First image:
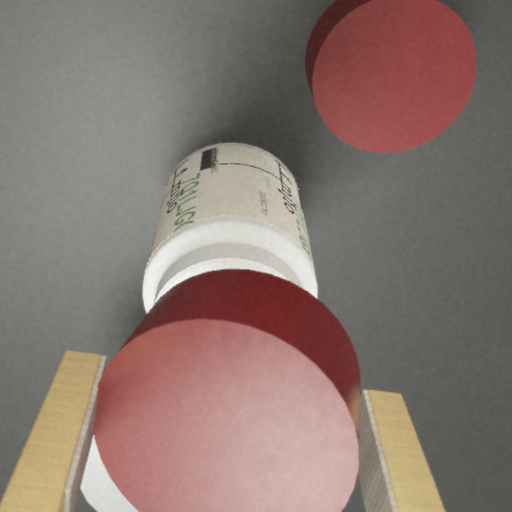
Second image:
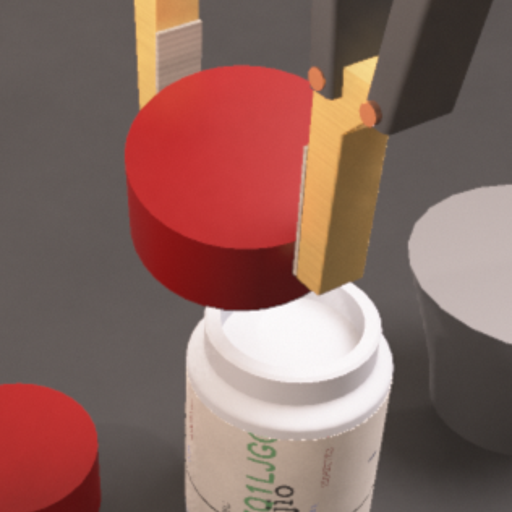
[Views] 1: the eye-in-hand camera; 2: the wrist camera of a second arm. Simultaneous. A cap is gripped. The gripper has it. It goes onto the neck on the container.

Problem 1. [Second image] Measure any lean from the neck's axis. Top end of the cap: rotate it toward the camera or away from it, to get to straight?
Away
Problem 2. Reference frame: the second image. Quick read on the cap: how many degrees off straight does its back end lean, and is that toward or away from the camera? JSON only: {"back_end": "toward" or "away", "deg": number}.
{"back_end": "toward", "deg": 16}
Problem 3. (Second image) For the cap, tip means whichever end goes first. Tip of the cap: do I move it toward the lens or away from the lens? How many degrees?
Toward the lens, 16°
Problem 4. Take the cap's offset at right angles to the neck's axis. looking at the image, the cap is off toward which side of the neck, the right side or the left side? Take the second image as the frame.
the left side
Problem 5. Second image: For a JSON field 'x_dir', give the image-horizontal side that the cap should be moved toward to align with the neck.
right
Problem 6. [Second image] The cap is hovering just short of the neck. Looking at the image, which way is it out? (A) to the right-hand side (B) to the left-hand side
B
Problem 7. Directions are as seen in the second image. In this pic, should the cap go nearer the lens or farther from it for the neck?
Farther
